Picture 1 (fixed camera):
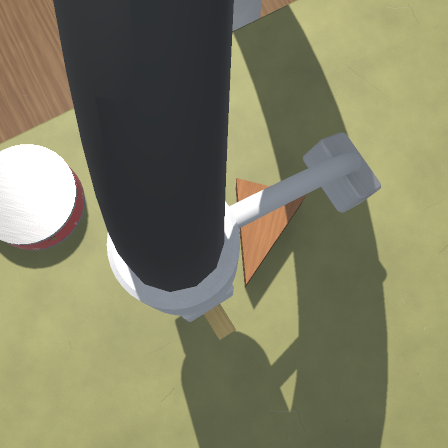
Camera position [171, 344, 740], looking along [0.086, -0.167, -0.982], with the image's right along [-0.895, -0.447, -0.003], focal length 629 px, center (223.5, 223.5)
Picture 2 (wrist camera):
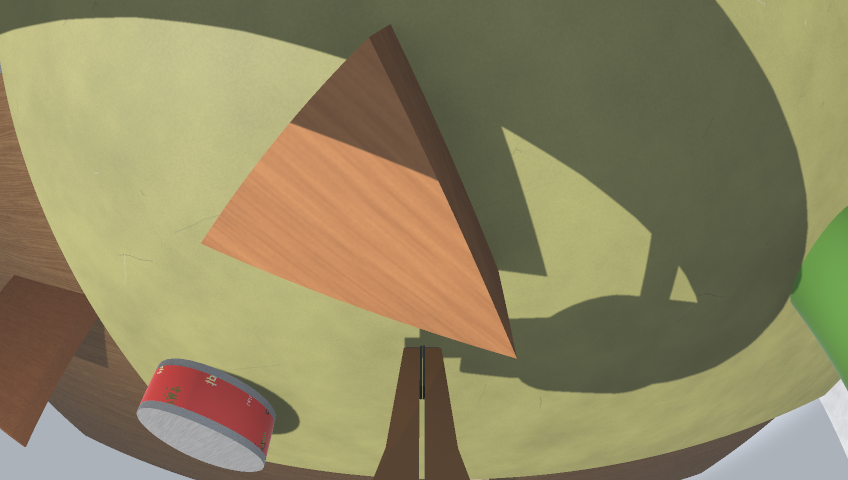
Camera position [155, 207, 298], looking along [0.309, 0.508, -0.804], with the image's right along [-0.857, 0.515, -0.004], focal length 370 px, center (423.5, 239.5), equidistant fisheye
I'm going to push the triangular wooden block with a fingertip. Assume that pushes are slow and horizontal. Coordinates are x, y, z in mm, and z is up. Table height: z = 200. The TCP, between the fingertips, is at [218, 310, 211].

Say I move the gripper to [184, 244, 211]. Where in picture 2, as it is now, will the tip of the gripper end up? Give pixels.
[403, 186]

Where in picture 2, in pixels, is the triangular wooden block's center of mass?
[378, 197]

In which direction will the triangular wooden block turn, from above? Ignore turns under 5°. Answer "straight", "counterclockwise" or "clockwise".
counterclockwise
